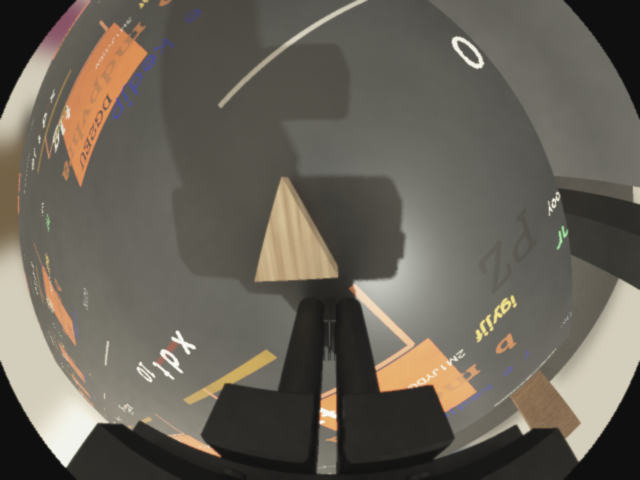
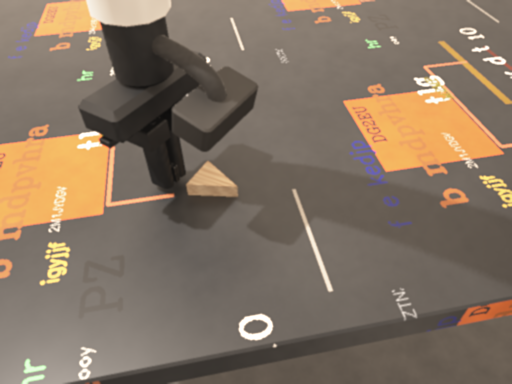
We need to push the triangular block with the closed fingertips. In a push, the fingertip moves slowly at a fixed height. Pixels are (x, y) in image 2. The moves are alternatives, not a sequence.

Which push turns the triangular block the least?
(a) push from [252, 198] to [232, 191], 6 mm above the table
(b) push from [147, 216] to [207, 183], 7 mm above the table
(a)
